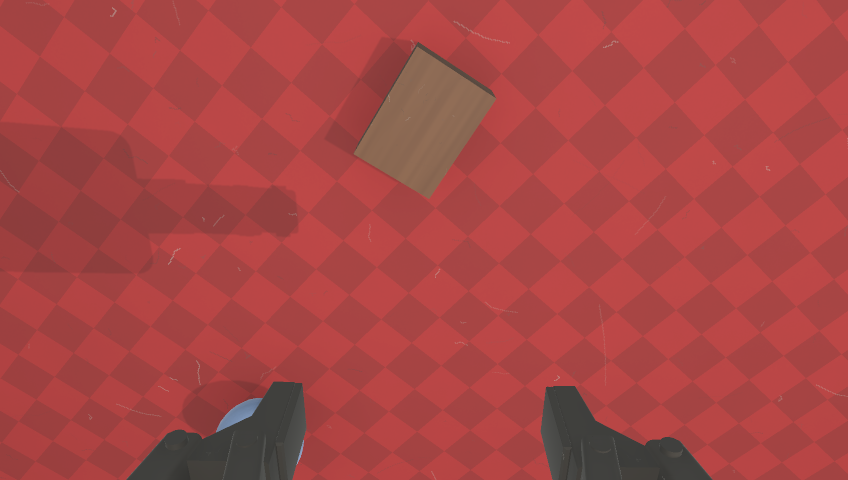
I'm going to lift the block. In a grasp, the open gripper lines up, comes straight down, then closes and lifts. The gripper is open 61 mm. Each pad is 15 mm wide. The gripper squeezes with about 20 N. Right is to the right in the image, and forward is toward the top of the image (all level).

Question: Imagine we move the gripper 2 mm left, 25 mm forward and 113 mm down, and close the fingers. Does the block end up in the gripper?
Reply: No.

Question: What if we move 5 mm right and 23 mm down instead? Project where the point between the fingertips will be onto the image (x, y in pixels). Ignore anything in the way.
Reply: [440, 353]

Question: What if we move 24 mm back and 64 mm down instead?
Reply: [425, 343]
